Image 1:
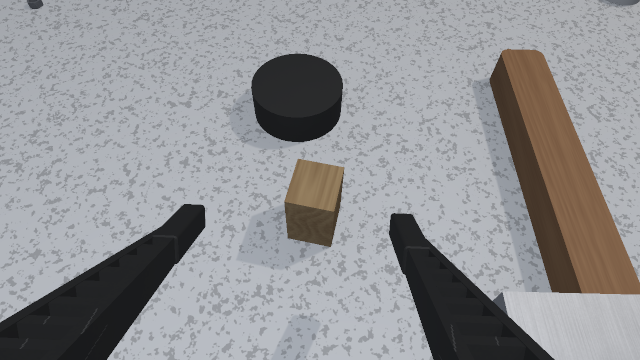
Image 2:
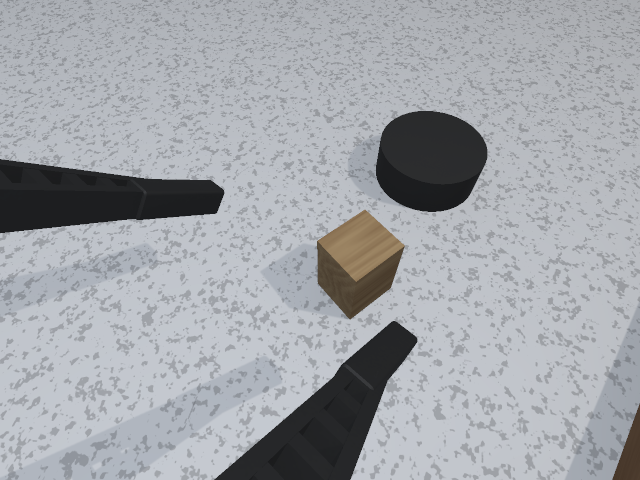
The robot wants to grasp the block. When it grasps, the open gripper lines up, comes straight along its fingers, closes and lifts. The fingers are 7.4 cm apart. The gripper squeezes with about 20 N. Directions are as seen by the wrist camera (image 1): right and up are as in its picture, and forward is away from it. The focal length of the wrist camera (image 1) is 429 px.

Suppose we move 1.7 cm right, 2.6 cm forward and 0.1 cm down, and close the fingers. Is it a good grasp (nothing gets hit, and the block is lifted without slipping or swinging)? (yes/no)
no

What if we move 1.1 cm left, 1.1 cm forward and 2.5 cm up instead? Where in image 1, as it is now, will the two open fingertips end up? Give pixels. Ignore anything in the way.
(186, 155) and (359, 163)

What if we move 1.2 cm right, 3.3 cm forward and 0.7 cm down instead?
(249, 224) and (404, 231)

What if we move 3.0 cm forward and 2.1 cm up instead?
(222, 165) and (379, 172)

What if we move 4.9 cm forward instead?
(230, 208) and (374, 214)

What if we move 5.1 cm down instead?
(205, 343) and (389, 352)
